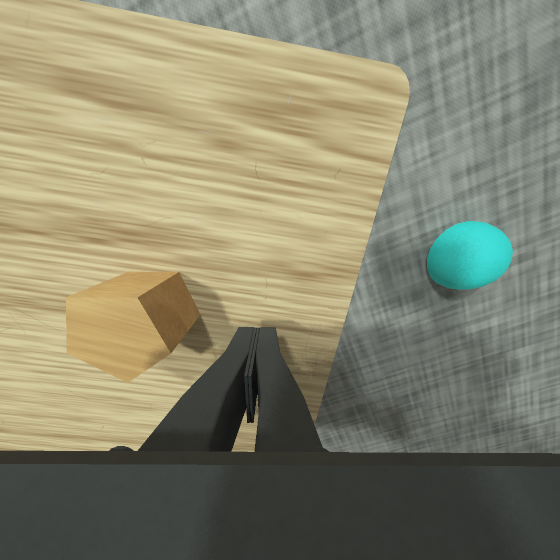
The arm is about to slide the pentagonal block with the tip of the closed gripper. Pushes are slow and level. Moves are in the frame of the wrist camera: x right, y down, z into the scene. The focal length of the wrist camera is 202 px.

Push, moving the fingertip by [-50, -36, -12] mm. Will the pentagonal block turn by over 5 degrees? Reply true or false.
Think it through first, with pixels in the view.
The push goes from [257, 347] to [136, 273].
In the view, it goes mostly left.
The center of mass is at [141, 318].
The push's line passes above the center of mass.
Pushing left, above the center of mass, turns it counterclockwise.
Answer: true
